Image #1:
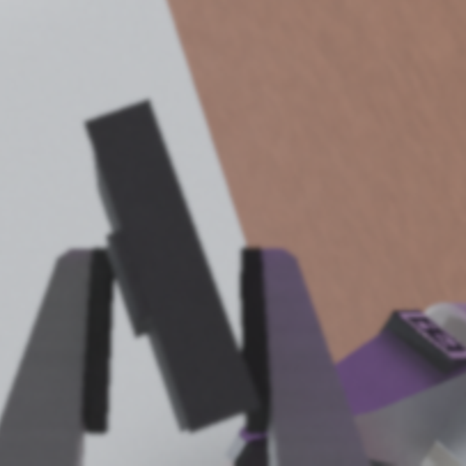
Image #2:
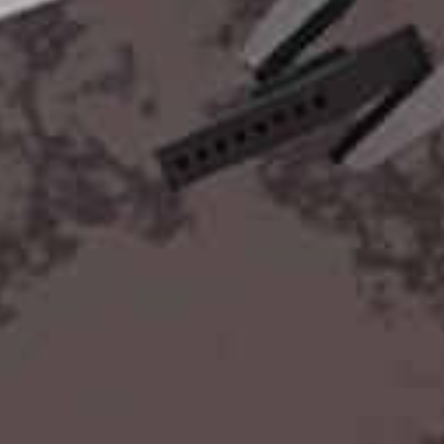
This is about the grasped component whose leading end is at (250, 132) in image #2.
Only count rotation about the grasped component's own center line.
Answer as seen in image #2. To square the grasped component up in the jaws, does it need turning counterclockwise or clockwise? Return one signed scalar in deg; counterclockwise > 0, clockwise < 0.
20

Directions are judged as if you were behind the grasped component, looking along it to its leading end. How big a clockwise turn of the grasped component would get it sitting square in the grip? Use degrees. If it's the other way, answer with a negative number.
20

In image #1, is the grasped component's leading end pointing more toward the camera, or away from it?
Away
